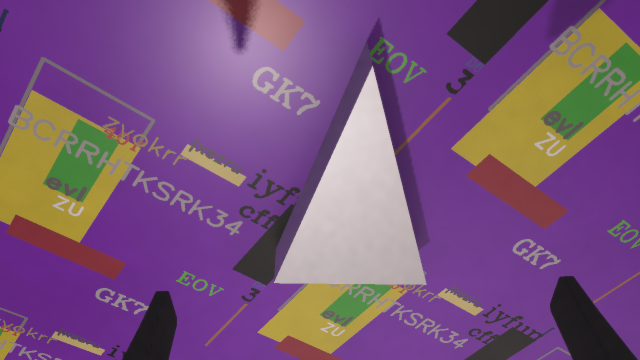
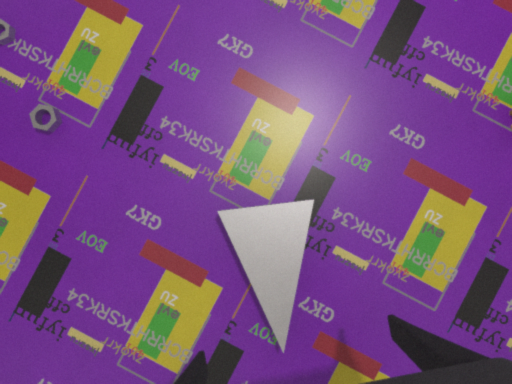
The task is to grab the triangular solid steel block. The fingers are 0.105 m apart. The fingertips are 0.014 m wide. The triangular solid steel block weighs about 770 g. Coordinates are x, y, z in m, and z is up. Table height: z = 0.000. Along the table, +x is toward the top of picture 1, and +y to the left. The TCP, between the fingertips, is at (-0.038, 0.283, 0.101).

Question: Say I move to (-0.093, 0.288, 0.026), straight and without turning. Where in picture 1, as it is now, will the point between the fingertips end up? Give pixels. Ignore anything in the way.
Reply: (333, 250)

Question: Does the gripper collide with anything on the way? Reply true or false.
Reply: false
